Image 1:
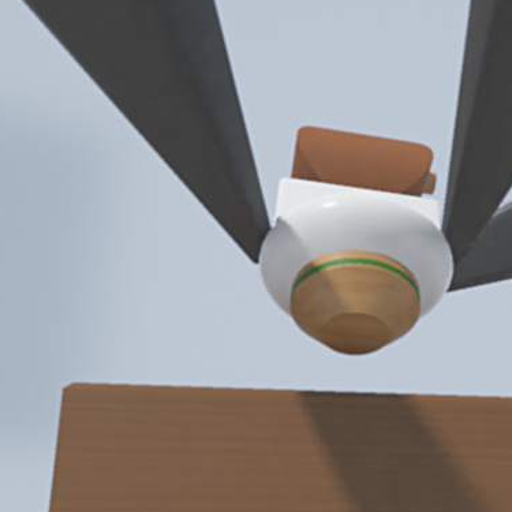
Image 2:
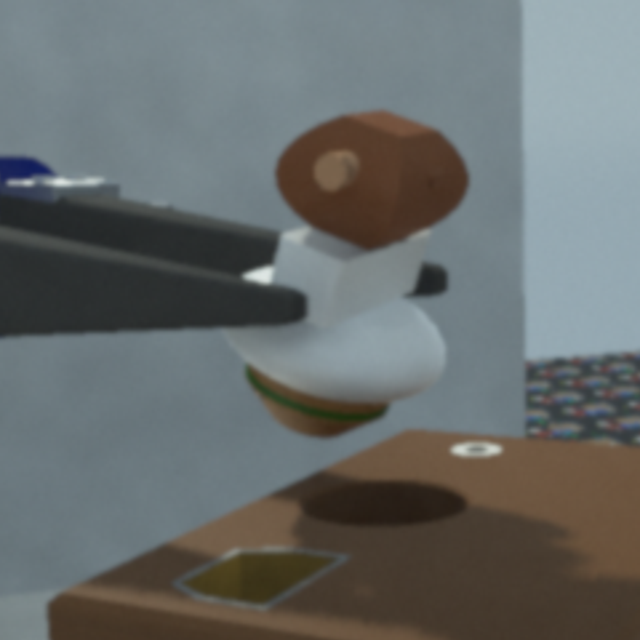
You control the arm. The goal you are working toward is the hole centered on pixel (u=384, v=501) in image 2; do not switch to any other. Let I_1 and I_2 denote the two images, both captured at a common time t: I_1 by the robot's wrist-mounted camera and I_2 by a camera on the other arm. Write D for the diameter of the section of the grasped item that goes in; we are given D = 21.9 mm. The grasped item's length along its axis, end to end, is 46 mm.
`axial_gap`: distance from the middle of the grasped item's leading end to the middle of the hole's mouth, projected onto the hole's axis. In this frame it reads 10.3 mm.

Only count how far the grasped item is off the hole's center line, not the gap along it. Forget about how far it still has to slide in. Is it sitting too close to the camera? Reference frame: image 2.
No
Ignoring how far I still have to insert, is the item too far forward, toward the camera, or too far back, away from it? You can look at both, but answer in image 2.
It's too far back.
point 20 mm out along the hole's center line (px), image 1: (362, 306)
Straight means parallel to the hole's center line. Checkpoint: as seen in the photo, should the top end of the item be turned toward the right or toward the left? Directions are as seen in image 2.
left
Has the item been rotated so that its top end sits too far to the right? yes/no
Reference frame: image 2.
yes
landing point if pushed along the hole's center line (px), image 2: (310, 486)
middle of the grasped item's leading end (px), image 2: (308, 419)
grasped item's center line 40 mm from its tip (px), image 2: (380, 162)
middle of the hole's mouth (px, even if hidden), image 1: (362, 413)
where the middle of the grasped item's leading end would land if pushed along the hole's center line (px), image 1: (354, 396)
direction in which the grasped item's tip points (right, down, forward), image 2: [-0.26, 0.89, 0.37]
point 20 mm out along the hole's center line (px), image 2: (380, 362)
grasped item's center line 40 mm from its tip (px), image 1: (358, 172)
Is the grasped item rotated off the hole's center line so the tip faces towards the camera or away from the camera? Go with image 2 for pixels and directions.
away
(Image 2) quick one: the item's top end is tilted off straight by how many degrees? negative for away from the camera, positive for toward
+13.3°
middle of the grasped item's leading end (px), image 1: (354, 334)
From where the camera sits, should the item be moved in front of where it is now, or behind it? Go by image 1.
behind
